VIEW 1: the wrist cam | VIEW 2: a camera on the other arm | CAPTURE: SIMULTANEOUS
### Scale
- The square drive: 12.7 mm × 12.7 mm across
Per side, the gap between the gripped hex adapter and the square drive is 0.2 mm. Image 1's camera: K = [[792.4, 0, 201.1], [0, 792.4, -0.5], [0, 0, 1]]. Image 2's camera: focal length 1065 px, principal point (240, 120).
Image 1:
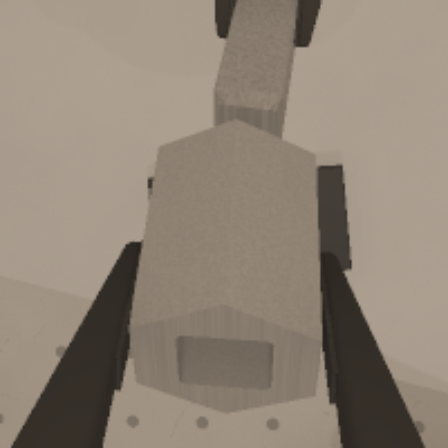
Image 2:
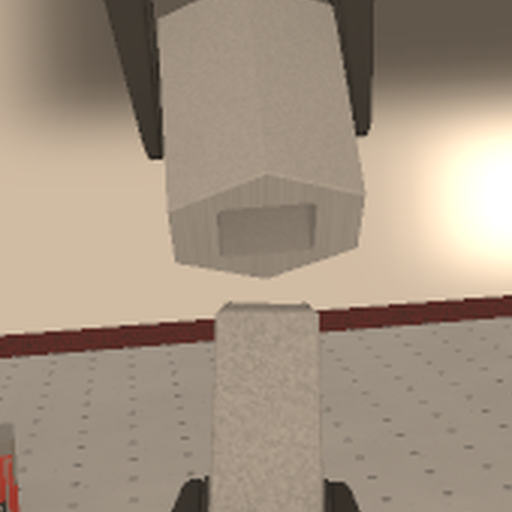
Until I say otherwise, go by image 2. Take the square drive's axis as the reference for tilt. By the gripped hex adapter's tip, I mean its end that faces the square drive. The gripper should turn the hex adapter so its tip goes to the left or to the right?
So the tip goes to the left.
